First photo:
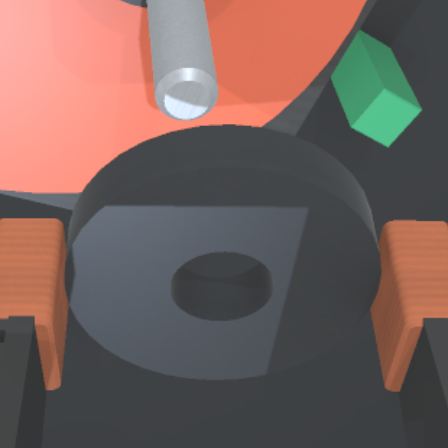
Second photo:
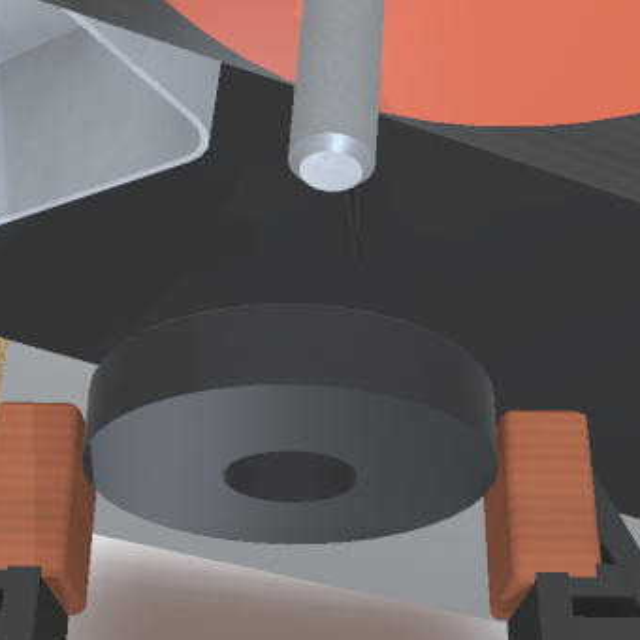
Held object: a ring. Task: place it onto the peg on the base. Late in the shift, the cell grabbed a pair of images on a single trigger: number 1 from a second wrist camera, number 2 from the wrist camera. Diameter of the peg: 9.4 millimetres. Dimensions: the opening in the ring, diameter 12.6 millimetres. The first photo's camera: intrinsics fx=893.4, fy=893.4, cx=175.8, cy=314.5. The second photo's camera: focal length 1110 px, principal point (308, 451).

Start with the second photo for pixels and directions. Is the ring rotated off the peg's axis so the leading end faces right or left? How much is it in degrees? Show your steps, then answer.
Leading end at (291, 406)
10 mm back along its center line: (290, 503)
If it were straight, that would be at (283, 503)
The difference has a component of 6.9 px right
At about 10.87 px/mm, that's 6.9 / 10.87 = 0.6 mm
Its rear end leans asin(0.6 / 10) = 3° that way, so its leading end points left
=> 3 deg left

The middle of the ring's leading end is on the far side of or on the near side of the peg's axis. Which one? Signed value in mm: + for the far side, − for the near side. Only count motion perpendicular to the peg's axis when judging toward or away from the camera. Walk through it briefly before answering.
The second photo: leading end at (291, 406), peg at (330, 171)
The first photo: leading end at (219, 244), peg at (187, 100)
Let g be the gap along the axis, d the offset away from the second photo's camera, and s the offset to the right in the second photo
s ≈ -2.0 mm
In the second photo it looks 21.9 mm out along the axis: 0.79 g + 0.61 d + 0.01 s = 21.9
In the first photo it looks 18.1 mm out along the axis: 0.6 g - 0.79 d - 0.12 s = 18.1
Solving: g = 28.5 mm, d = -1.0 mm
=> -1.0

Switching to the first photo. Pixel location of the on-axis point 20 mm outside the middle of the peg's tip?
(198, 192)

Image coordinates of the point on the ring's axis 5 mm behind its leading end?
(221, 273)

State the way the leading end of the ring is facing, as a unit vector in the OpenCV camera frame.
[0.00, -0.77, 0.64]

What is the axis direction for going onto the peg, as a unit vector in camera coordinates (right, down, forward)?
[-0.07, -0.76, 0.64]

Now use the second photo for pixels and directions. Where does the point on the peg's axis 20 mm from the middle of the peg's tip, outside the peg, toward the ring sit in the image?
(318, 335)

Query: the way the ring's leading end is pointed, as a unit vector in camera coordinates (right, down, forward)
[0.01, -0.92, 0.40]

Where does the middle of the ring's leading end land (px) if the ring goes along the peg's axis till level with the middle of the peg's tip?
(312, 164)

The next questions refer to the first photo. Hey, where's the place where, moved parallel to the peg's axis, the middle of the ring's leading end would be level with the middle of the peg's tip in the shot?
(200, 105)

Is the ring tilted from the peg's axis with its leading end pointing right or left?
Right
